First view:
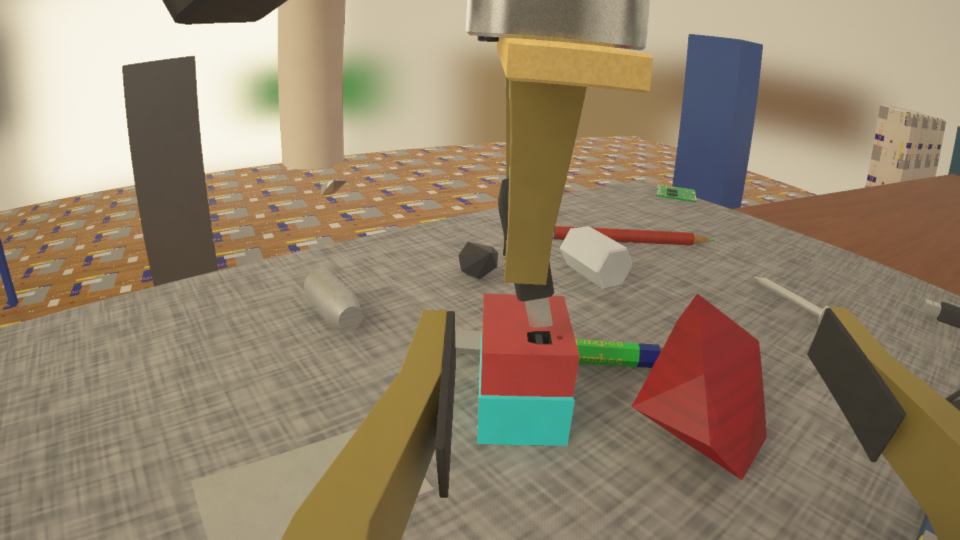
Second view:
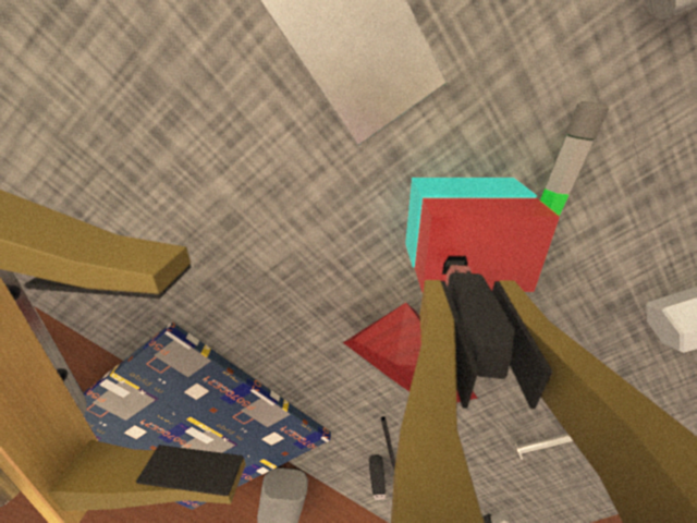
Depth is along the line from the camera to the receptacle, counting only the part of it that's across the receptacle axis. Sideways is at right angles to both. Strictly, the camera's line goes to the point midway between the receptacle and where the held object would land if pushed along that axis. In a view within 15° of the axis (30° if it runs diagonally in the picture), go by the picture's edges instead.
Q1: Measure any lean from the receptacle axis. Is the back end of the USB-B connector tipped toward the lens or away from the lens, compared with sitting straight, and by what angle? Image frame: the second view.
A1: Toward the lens, 16.4°
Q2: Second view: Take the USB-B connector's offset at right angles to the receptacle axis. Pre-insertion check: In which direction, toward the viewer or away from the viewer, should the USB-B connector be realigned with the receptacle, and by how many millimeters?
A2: Away from the viewer, 0.6 mm
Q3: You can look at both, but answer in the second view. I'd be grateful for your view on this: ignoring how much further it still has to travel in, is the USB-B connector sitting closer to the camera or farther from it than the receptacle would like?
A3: closer
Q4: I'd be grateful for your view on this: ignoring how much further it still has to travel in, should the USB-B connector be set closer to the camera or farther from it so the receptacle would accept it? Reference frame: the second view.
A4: farther
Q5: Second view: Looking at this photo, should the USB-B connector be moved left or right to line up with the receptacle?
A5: It should be moved right.
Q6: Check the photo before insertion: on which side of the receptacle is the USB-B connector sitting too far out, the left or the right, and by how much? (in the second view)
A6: The left, 0.6 mm
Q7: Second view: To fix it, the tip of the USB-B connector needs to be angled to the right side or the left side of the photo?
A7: It needs to be angled to the left side.
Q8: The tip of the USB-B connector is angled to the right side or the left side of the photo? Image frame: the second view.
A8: It is angled to the right side.
